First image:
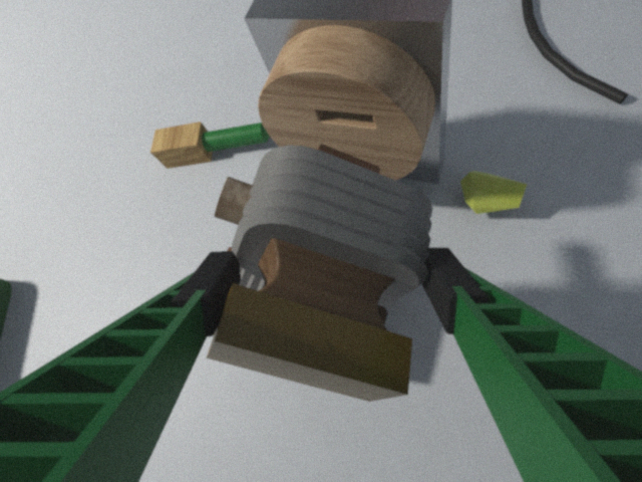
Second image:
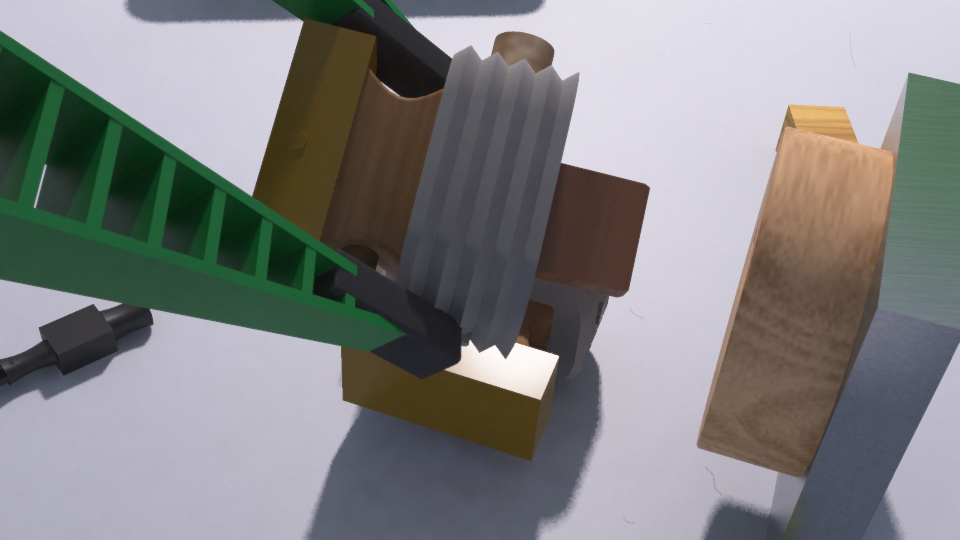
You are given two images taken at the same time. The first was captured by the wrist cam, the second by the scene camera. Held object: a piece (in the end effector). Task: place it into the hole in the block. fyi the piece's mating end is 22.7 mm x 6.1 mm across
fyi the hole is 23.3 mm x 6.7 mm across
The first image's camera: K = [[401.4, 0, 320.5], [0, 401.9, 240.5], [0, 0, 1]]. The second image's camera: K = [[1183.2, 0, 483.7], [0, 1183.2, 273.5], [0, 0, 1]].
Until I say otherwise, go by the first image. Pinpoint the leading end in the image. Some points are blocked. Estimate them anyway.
[347, 160]
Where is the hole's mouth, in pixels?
[344, 119]
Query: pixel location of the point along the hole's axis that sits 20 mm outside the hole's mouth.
[328, 161]
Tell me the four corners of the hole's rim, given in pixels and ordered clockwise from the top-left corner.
[315, 110], [372, 116], [374, 128], [319, 121]
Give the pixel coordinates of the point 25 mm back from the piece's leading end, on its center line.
[335, 219]
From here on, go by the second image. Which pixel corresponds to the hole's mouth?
[747, 264]
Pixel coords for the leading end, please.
[636, 242]
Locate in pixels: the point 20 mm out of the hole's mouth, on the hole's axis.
[653, 239]
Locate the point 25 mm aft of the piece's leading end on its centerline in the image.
[515, 212]
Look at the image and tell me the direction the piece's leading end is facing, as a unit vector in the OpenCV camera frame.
[0.97, 0.24, 0.02]
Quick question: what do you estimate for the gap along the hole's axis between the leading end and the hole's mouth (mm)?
22.3
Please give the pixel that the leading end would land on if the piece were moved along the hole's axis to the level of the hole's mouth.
[746, 271]
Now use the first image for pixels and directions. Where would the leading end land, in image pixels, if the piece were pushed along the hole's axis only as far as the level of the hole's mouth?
[365, 110]
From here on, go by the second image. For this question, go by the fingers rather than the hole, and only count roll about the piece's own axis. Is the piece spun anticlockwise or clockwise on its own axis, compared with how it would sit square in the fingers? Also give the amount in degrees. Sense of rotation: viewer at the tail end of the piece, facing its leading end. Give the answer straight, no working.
21.3° clockwise
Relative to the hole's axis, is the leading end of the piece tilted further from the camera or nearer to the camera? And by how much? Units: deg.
12.3° further
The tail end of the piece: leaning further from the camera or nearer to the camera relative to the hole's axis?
nearer
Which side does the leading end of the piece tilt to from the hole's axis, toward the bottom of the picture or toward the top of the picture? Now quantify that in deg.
1.0° up
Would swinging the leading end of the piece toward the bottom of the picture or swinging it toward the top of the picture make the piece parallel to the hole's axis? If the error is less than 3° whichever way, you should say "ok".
ok
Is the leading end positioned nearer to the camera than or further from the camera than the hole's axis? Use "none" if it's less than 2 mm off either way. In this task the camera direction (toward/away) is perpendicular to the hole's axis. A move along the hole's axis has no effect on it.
nearer
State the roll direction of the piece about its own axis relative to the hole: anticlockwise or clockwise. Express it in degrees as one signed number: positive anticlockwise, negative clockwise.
-31.6
